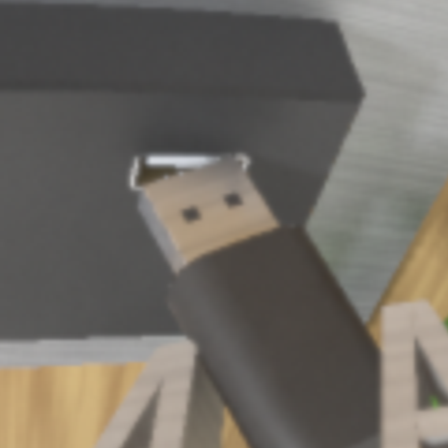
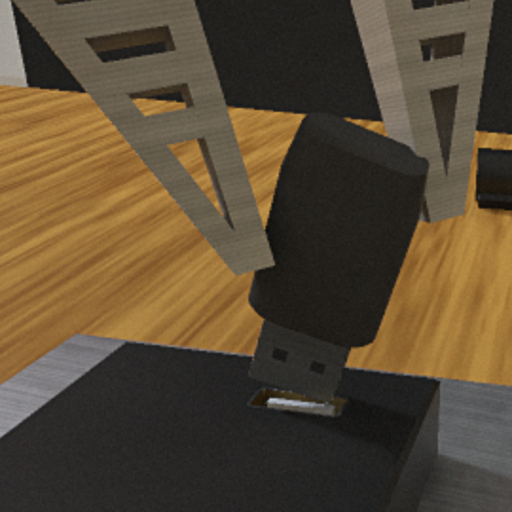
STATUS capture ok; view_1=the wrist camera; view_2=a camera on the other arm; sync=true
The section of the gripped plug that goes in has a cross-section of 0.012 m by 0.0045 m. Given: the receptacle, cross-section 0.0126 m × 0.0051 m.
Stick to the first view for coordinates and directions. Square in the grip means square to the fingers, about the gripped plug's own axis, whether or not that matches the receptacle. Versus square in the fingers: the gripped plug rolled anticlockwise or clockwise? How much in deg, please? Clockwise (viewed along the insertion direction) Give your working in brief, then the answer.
Across its tip, its midline runs from (139, 196) to (232, 164)
Square in the fingers, that would run from (143, 209) to (230, 151)
So it's rolled about 31° clockwise
So: 31 degrees clockwise
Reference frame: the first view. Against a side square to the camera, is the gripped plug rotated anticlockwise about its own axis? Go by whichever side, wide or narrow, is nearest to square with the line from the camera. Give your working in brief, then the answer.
Across its tip, its midline runs from (139, 196) to (232, 164)
Square to the camera, that would run from (141, 207) to (231, 153)
So it's rolled about 24° clockwise
So: No
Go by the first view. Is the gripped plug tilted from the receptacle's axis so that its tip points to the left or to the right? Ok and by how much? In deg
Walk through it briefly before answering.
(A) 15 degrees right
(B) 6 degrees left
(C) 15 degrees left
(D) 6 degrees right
Tip at (186, 180)
30 mm back along its center line: (315, 398)
If it were straight, that would be at (237, 402)
The difference has a component of 78.4 px to the right
At about 9.79 px/mm, that's 78.4 / 9.79 = 8.0 mm
Its tail end leans asin(8.0 / 30) = 15° that way, so its tip points to the left
So: C
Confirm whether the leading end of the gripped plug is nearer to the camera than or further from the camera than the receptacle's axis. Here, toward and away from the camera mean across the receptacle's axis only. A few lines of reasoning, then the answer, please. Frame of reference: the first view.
The first view: tip at (186, 180), receptacle at (189, 171)
The second view: tip at (293, 383), receptacle at (298, 402)
Let g be the gap along the axis, d the offset away from the first view's camera, and s the offset to the right in the first view
s ≈ -0.5 mm
In the first view it looks 0.9 mm out along the axis: 0.74 g + 0.67 d = 0.9
In the second view it looks 2.7 mm out along the axis: 0.87 g - 0.48 d = 2.7
Solving: g = 2.4 mm, d = -1.3 mm
So: Nearer
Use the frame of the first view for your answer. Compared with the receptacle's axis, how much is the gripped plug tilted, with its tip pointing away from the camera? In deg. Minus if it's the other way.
-12
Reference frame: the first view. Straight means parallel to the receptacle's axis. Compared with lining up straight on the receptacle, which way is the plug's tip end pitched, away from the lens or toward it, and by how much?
Toward the lens, 12°
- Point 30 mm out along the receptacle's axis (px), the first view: (239, 387)
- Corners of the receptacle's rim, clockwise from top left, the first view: (140, 155), (245, 157), (235, 187), (132, 185)
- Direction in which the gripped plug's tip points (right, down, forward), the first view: [-0.49, -0.84, 0.22]
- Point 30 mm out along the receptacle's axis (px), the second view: (286, 193)
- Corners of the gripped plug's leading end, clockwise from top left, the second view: (256, 360), (337, 387), (331, 405), (247, 378)
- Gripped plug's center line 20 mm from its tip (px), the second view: (329, 267)
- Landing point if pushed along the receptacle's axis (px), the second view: (294, 397)
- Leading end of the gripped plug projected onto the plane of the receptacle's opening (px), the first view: (182, 165)
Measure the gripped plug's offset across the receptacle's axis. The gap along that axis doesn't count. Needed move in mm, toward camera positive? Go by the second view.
1.3 mm
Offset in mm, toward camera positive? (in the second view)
-1.3 mm
